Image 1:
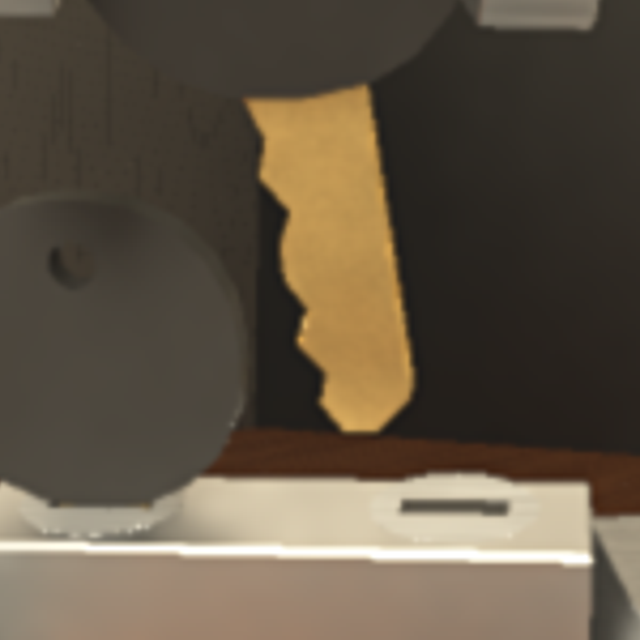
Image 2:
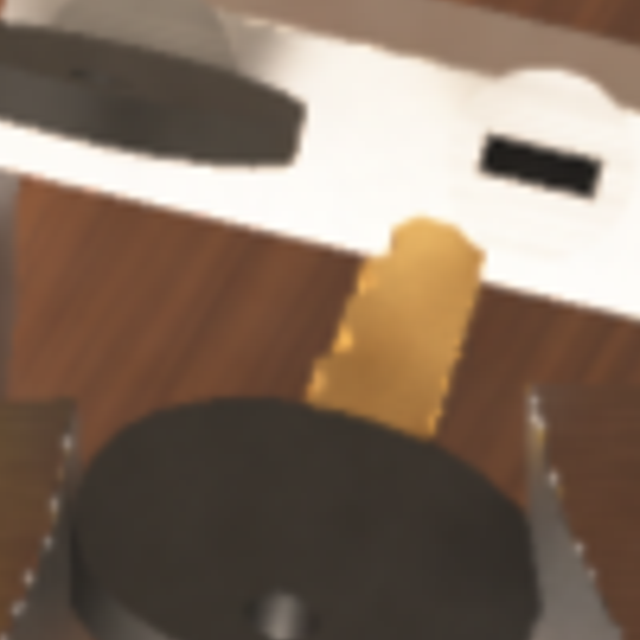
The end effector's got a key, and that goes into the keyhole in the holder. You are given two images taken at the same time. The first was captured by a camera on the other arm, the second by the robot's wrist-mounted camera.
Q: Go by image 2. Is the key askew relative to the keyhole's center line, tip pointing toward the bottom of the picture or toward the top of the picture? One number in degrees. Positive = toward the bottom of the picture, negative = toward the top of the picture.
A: -16
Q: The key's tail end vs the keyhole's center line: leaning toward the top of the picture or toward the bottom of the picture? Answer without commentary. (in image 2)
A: down
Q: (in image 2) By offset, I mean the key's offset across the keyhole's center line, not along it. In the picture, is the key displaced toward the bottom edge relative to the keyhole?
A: Yes
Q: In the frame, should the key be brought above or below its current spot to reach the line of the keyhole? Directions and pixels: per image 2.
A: Above
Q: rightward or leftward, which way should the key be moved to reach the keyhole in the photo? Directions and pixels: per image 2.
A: rightward
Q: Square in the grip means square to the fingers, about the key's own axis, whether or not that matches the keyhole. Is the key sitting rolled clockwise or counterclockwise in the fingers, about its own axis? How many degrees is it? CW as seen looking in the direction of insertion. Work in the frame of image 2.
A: 13 degrees clockwise
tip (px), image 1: (363, 420)
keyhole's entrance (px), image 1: (454, 507)
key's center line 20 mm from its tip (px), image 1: (322, 204)
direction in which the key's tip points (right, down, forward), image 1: [0.15, 0.73, 0.66]
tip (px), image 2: (432, 234)
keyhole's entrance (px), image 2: (540, 166)
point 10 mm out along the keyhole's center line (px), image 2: (544, 186)
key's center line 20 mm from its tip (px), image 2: (381, 367)
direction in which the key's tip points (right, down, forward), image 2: [0.16, -0.51, 0.84]
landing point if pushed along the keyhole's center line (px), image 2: (434, 212)
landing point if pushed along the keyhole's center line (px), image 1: (366, 530)
